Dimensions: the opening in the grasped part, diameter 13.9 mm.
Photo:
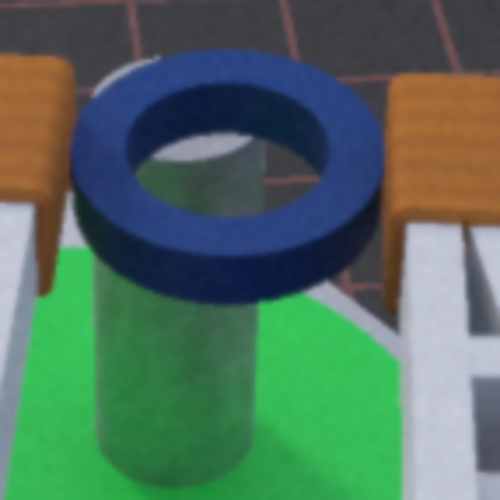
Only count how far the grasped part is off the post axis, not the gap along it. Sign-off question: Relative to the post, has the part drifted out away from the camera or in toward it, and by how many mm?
In toward the camera, 14.5 mm
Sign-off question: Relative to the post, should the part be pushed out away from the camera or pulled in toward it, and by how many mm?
Out away from the camera, 14.5 mm
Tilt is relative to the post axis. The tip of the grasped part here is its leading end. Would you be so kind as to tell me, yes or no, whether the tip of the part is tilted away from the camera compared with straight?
Yes
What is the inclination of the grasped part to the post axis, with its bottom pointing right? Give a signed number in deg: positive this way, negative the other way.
+1
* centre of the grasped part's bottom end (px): (226, 200)
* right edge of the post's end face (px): (267, 108)
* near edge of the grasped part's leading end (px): (225, 308)
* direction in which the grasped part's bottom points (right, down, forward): [0.01, 0.75, 0.67]
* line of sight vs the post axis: 54°
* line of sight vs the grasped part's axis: 48°
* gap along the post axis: 2.7 mm
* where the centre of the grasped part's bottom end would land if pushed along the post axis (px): (225, 230)
